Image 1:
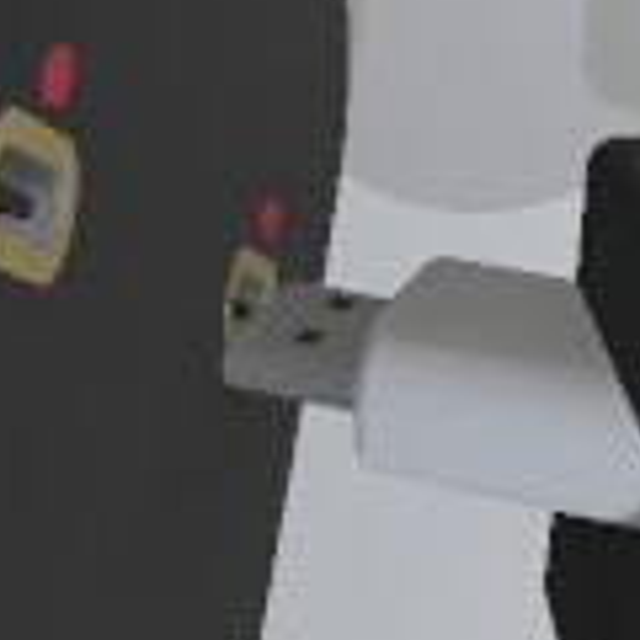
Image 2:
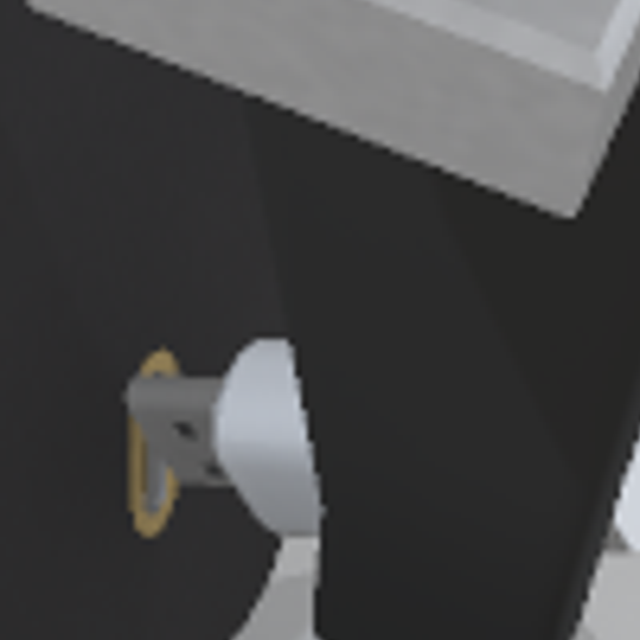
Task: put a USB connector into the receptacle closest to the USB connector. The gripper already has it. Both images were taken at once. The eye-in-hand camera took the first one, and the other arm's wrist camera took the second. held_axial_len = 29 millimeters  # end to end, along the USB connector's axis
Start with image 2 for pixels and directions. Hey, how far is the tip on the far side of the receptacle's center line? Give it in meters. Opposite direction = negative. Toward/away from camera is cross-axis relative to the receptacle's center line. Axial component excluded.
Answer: -0.0017
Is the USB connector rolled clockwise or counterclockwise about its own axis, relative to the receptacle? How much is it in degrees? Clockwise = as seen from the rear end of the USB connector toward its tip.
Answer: Counterclockwise, 32°
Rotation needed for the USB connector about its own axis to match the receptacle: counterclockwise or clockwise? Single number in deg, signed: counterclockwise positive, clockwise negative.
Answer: -32
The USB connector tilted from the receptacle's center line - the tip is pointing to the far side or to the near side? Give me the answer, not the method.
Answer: Far side
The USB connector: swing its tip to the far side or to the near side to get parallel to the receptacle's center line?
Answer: Near side
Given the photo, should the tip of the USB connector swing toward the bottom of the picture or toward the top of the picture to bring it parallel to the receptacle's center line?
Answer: Up
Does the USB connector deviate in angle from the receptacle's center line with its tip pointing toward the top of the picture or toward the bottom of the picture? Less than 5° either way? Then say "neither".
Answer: Down
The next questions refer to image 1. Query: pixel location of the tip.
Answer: [257, 330]
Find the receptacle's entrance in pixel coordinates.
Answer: [250, 308]
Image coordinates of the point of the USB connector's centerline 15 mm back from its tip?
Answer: [568, 393]
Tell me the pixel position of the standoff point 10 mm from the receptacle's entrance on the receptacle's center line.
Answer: [462, 337]
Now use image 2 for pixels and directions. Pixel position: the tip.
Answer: [158, 428]
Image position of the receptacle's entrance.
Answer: [154, 443]
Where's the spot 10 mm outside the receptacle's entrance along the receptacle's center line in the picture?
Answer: [315, 479]
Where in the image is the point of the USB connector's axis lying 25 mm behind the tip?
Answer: [560, 460]
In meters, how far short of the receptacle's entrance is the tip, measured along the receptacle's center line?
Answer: 0.0008 m
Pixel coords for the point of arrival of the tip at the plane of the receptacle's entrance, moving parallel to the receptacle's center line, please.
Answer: [145, 425]
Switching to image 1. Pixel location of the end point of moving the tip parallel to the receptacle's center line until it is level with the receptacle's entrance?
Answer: [240, 327]
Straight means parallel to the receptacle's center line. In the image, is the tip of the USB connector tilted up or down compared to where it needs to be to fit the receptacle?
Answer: up
